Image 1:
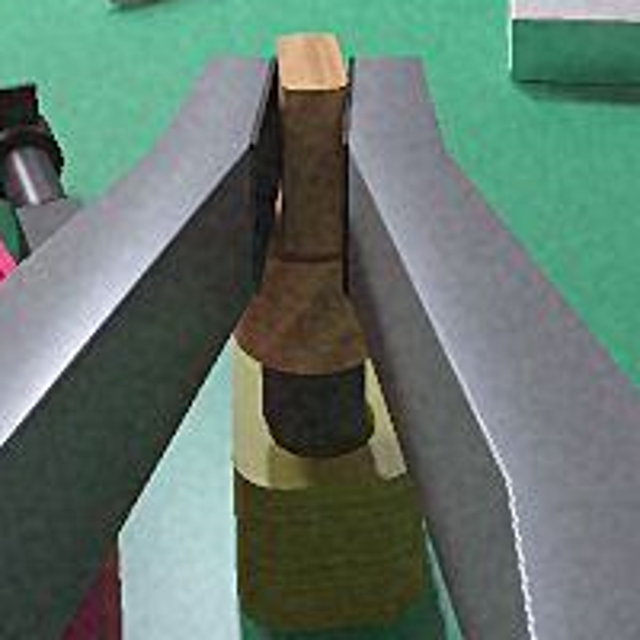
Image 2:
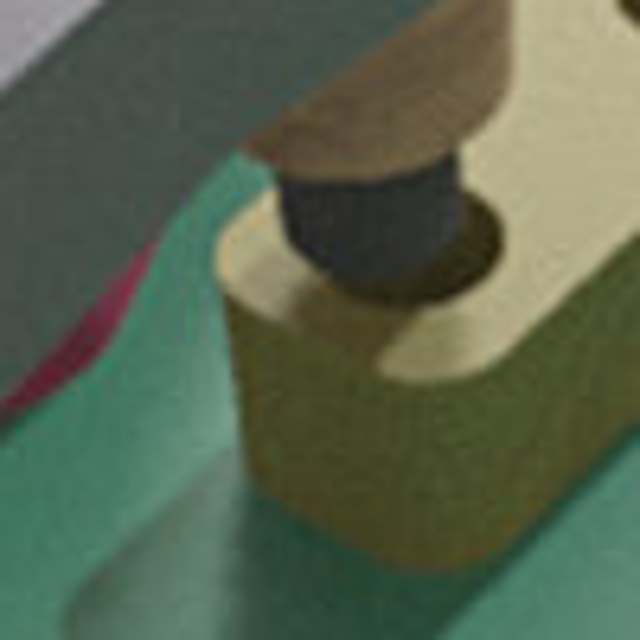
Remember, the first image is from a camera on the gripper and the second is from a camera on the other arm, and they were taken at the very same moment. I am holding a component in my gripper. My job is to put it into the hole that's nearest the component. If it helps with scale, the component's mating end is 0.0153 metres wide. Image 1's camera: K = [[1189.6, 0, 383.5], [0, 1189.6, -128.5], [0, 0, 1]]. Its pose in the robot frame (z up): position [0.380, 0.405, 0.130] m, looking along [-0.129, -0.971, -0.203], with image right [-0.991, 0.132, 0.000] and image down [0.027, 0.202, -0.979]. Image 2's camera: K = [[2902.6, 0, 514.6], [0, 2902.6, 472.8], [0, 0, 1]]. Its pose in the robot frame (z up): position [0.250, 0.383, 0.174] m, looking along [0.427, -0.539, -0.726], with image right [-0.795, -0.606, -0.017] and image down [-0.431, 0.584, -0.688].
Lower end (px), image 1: (314, 412)
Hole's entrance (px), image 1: (322, 420)
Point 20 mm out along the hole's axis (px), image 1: (321, 299)
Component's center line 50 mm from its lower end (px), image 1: (310, 91)
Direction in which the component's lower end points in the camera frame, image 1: [0.00, 0.98, 0.20]
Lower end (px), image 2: (371, 220)
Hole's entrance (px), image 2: (409, 241)
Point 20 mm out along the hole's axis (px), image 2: (397, 50)
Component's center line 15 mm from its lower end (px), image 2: (360, 75)
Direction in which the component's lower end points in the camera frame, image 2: [0.02, 0.69, 0.73]
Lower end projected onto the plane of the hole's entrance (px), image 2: (373, 254)
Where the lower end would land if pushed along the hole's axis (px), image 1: (315, 434)

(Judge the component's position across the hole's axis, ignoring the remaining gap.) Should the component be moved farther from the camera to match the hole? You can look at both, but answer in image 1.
Yes

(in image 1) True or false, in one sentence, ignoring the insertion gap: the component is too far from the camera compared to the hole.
False, it is not too far from the camera.

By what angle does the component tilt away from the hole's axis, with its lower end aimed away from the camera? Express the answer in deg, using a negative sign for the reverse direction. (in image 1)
0

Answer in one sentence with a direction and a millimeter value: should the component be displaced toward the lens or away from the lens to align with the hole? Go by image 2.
It should be displaced 1.3 mm away from the lens.

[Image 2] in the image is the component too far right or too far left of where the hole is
too far left

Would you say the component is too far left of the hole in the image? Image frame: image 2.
Yes
